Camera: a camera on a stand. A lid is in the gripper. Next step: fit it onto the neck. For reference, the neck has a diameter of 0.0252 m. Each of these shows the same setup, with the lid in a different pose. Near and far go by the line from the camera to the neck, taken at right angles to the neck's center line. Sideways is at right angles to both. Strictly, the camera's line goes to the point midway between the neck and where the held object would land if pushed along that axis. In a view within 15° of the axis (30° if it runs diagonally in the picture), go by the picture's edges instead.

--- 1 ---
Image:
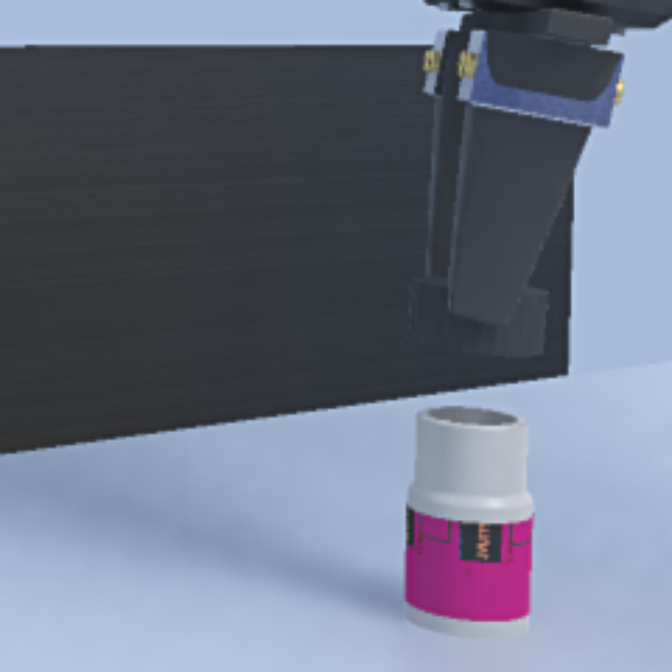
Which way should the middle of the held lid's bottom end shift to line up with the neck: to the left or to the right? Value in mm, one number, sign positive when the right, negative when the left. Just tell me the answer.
-0.1
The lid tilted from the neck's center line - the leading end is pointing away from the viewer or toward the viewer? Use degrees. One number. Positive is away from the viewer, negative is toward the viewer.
-2
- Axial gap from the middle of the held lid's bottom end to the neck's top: 17.1 mm

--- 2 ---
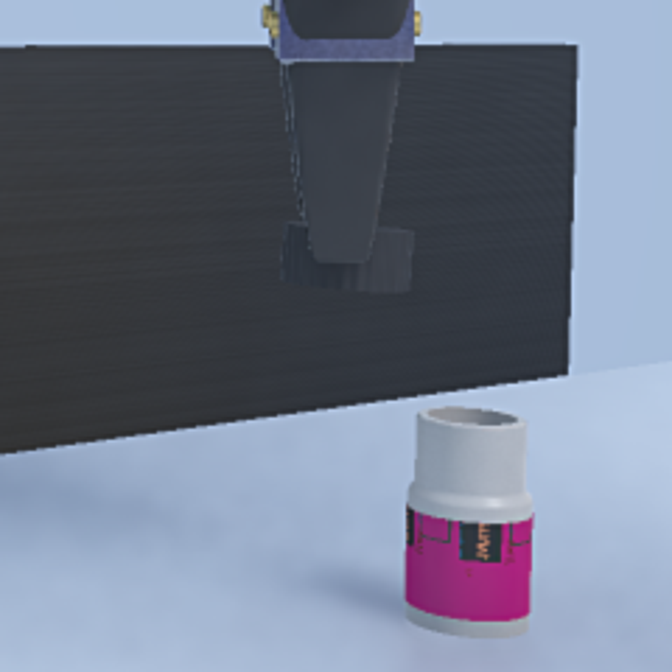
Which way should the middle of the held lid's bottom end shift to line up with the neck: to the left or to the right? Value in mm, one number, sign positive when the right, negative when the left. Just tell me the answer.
30.1
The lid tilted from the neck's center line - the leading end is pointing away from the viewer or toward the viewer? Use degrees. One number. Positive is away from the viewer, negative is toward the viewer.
-3
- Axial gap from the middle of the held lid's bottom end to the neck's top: 29.2 mm

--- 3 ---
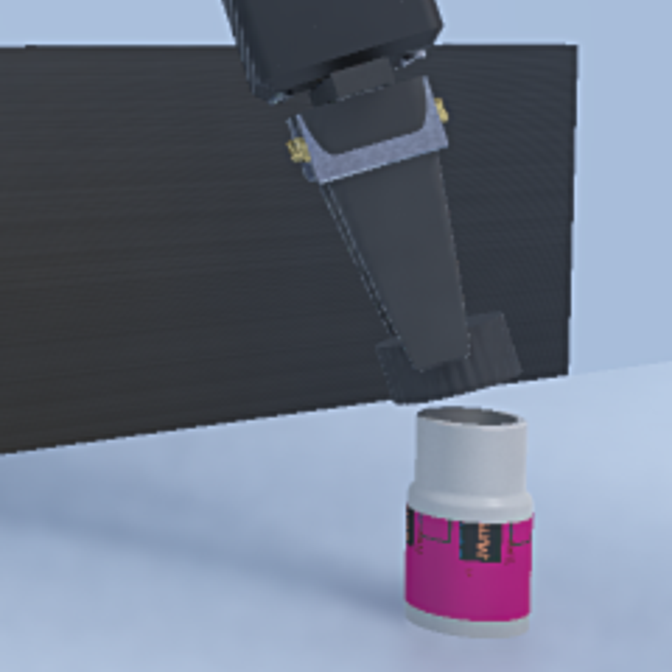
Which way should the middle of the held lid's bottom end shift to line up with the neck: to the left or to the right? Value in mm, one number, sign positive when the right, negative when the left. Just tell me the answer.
3.5
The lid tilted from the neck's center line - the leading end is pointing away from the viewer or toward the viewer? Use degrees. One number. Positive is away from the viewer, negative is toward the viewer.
-2
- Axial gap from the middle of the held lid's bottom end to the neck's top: 5.9 mm

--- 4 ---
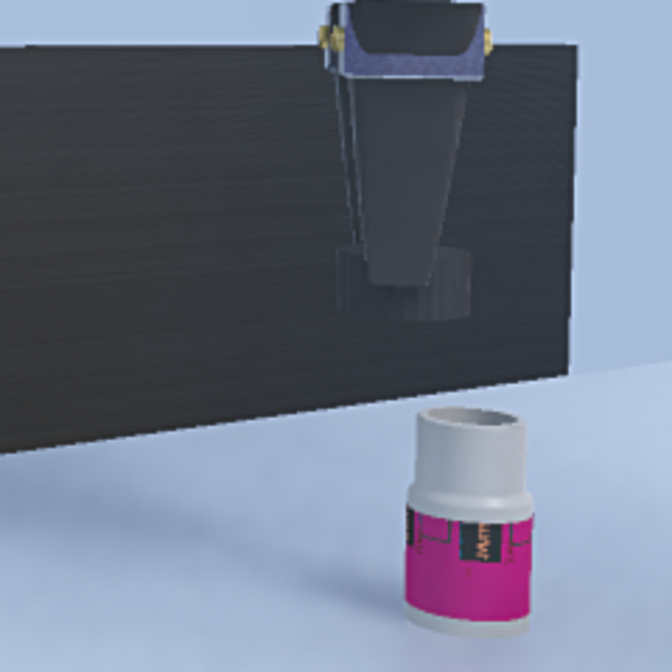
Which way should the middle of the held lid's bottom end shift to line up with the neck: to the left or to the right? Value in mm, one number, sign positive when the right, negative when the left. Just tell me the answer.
16.4
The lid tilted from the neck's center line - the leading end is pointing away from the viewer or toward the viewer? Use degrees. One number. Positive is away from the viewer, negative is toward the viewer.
1
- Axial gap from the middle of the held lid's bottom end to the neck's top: 24.7 mm

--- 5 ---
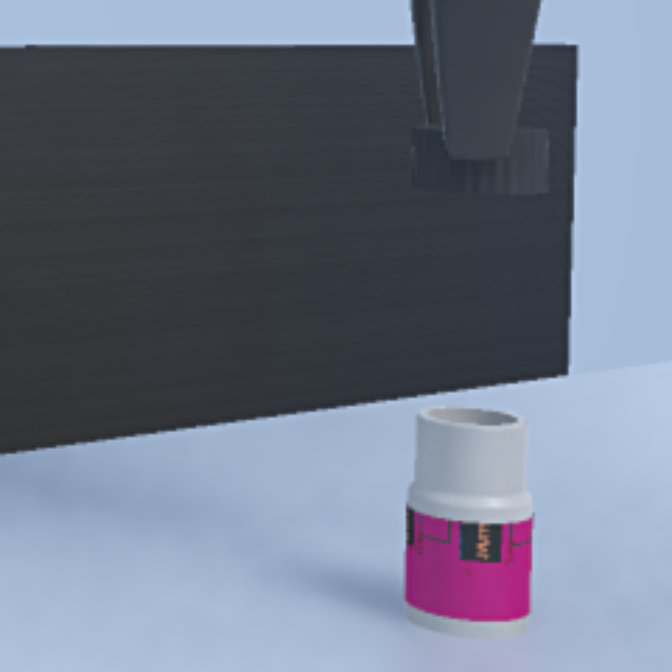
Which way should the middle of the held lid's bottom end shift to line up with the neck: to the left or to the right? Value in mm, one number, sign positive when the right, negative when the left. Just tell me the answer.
0.0
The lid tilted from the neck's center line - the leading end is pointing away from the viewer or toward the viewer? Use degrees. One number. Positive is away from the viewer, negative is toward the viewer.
0
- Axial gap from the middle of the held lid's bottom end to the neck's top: 54.9 mm

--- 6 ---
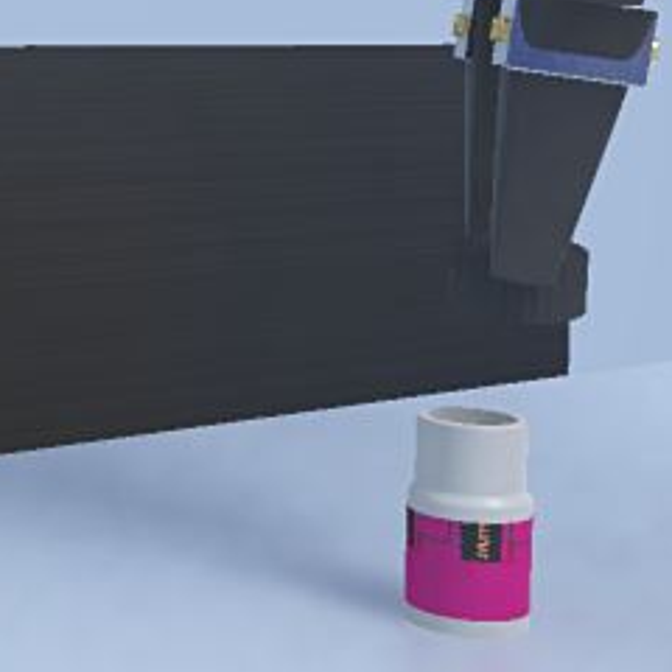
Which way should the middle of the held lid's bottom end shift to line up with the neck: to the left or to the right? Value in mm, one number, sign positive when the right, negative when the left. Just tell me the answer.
-9.5
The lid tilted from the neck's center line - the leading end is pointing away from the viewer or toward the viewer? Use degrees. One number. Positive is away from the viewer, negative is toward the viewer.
8
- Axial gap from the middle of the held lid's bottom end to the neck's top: 26.2 mm

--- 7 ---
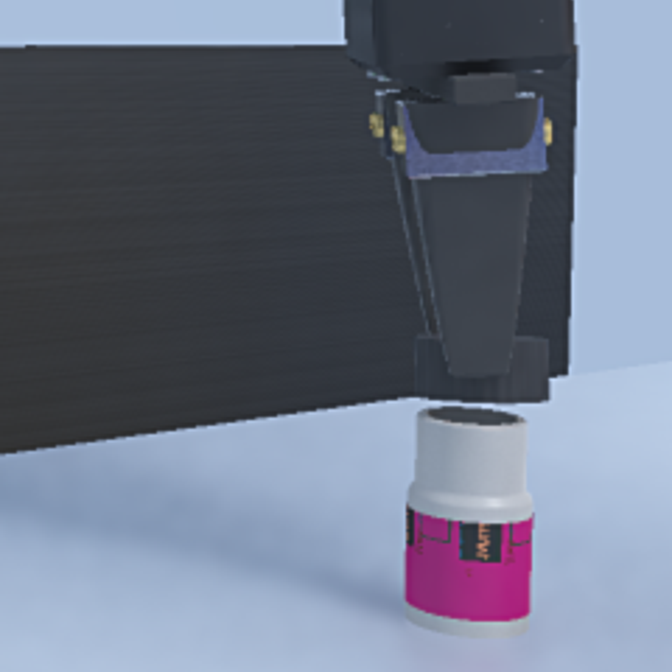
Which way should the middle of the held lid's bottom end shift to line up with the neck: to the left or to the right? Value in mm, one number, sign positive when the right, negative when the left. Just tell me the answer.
-2.1
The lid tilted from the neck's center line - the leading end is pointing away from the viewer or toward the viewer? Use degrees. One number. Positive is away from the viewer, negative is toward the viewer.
-5
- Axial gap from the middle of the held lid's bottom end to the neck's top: 3.5 mm

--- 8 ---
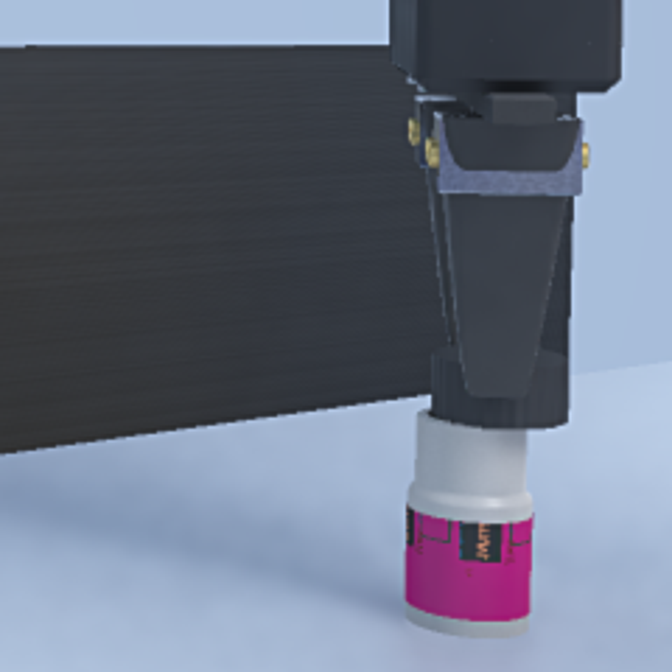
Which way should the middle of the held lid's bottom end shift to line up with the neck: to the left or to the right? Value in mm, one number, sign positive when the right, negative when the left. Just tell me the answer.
-6.1
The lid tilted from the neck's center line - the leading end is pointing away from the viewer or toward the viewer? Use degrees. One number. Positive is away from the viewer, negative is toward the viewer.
1
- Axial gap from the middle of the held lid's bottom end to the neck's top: 0.5 mm
